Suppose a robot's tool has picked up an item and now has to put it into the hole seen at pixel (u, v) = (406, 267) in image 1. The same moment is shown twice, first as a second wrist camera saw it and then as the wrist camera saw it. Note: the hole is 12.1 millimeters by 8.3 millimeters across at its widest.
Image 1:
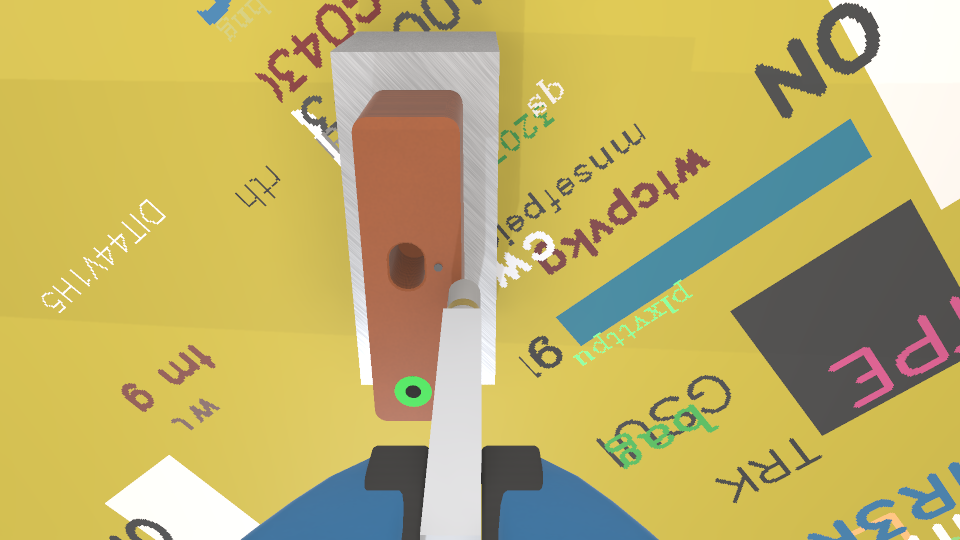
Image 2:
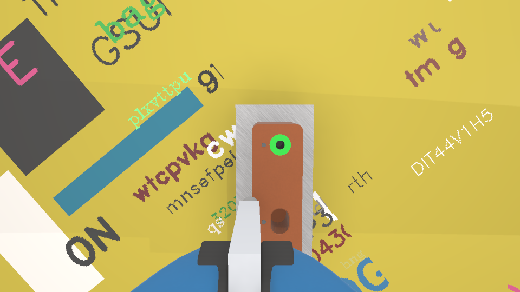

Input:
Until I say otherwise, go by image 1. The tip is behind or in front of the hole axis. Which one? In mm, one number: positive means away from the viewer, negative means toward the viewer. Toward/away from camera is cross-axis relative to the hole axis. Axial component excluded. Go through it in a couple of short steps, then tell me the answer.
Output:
Image 1: tip at x=464, y=294, hole at x=406, y=267
Image 2: tip at x=250, y=207, hole at x=279, y=221
Let g be the gap along the axis, d the offset away from image 1's camera, and s the offset to the right in image 1
s ≈ 14.5 mm
In image 1 it looks 3.3 mm out along the axis: 0.44 g + 0.89 d - 0.09 s = 3.3
In image 2 it looks -8.9 mm out along the axis: 0.3 g - 0.9 d - 0.3 s = -8.9
Solving: g = 0.1 mm, d = 5.1 mm
=> 5.1
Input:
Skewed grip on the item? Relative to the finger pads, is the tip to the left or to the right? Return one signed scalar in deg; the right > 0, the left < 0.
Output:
0
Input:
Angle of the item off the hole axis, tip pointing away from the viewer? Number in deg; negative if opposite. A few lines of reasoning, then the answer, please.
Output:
If it were straight, the item would be seen about 28° from end-on
It's seen about 29° from end-on
Its tail end leans 29 - 28 = 1° away from the viewer, so its tip points toward the viewer
=> -1
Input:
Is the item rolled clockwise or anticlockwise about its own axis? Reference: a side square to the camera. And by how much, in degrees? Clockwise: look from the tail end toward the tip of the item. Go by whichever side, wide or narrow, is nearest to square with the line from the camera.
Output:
anticlockwise, 3°
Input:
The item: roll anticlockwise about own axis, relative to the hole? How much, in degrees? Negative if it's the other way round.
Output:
0
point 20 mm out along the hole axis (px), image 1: x=397, y=308
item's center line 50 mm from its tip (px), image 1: x=457, y=435
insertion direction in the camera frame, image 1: [0.00, -0.44, 0.90]
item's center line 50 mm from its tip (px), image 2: x=247, y=243
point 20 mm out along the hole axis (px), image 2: x=282, y=236
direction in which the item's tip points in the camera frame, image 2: [-0.01, -0.07, 1.00]
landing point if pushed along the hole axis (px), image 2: x=250, y=206
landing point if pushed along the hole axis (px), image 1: x=464, y=293
